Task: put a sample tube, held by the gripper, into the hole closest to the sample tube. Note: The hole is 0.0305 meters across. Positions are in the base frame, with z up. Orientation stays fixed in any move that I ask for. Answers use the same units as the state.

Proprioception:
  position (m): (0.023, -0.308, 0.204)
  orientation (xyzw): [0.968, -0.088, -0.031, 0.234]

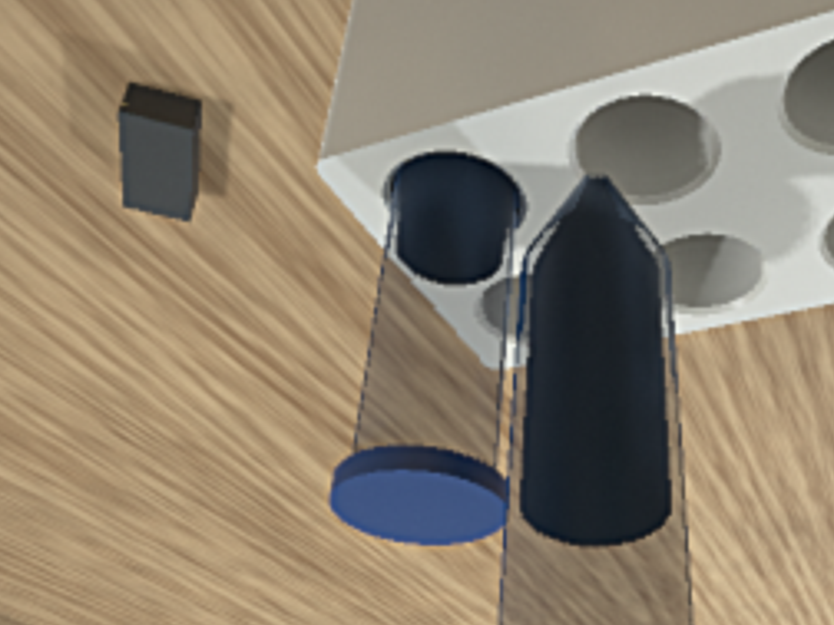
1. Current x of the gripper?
0.023

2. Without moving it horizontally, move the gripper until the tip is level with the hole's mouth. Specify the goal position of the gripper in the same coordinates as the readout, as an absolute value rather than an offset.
(0.023, -0.308, 0.189)
